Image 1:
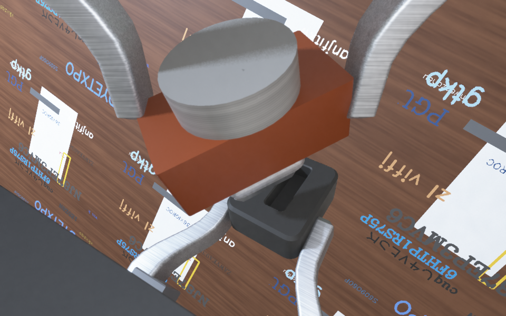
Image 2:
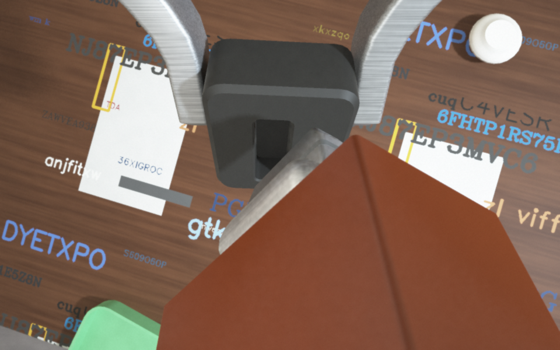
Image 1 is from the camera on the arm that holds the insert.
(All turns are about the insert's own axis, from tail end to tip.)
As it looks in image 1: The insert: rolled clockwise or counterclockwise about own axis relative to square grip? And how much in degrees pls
24 degrees counterclockwise

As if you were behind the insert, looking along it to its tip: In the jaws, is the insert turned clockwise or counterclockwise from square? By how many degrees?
24 degrees counterclockwise
